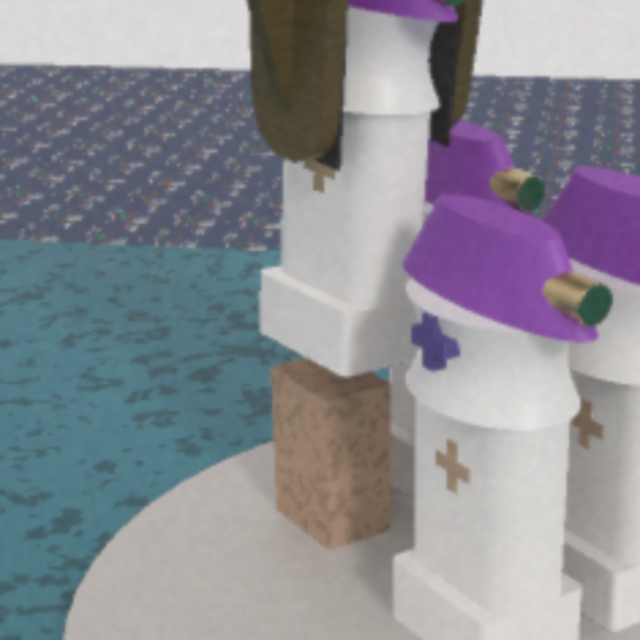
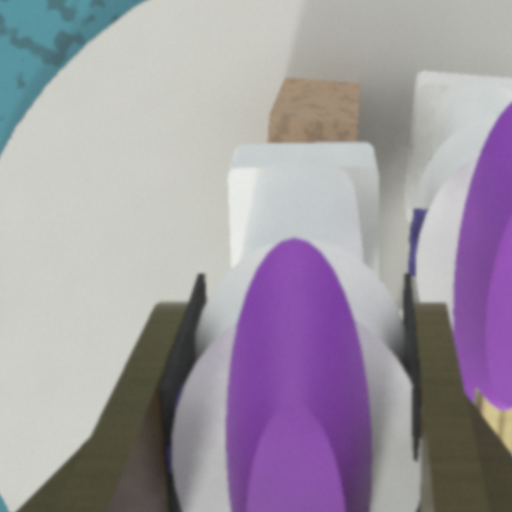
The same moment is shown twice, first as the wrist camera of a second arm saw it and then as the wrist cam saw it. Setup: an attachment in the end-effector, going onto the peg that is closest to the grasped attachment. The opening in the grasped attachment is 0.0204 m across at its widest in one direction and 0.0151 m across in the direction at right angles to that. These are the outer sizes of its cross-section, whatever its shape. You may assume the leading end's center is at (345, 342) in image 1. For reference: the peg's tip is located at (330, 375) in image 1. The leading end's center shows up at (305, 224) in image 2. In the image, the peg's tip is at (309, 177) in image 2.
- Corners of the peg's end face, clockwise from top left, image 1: (270, 366), (333, 350), (390, 383), (326, 401)
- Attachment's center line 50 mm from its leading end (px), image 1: (358, 62)
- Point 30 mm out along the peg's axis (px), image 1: (326, 218)
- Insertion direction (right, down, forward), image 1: [0.01, 0.90, 0.43]
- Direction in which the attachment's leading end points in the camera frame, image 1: [-0.05, 0.90, 0.42]
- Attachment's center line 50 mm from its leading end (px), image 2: (300, 400)
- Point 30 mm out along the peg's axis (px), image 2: (295, 245)
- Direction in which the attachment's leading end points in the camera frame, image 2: [-0.02, -0.25, 0.97]
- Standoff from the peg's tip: 8 mm
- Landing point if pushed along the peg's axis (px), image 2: (308, 207)
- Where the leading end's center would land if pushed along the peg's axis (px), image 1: (346, 383)
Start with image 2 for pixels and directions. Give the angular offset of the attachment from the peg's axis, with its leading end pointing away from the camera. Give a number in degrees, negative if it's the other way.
-1
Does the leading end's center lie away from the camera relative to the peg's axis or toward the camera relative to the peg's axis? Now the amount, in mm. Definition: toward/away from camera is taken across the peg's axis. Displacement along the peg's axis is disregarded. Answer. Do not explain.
Away, 5 mm
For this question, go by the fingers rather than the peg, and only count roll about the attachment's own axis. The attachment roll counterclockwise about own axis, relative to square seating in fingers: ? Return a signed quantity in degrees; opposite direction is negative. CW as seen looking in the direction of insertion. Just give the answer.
0
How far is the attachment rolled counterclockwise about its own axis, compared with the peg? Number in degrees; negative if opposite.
+5
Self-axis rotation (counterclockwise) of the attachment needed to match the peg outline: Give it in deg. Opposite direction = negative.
-5
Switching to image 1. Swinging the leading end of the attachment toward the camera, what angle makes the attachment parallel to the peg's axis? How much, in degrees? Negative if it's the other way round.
0
